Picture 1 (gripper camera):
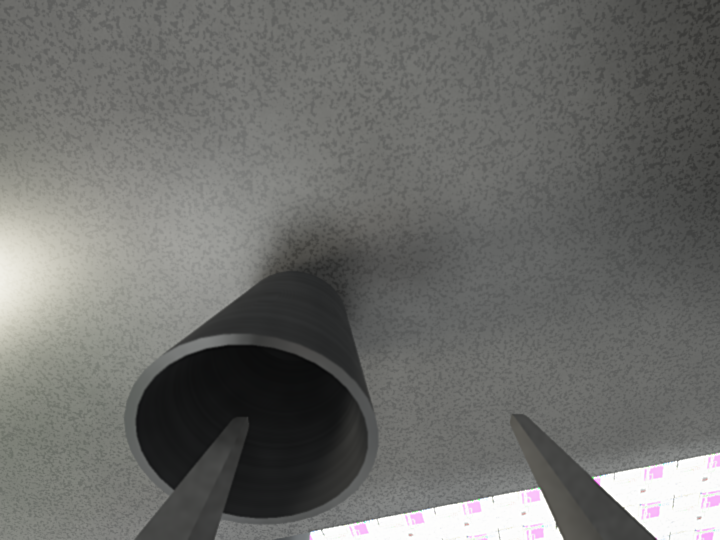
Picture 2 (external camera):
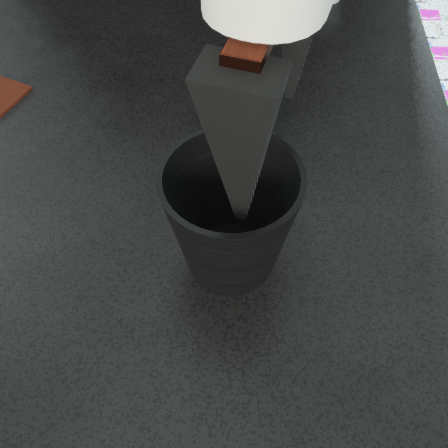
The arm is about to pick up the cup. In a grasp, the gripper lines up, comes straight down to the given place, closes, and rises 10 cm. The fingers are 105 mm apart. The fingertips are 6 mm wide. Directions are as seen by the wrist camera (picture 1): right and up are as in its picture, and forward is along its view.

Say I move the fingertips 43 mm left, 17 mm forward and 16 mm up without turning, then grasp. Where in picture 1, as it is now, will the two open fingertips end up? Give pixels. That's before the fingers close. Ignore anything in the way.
(164, 368) and (397, 366)

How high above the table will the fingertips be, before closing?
42 mm

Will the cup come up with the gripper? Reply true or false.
true

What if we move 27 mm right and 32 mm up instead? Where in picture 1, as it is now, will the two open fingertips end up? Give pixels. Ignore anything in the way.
(315, 340) and (576, 338)

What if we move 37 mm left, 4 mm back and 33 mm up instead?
(149, 341) and (420, 339)
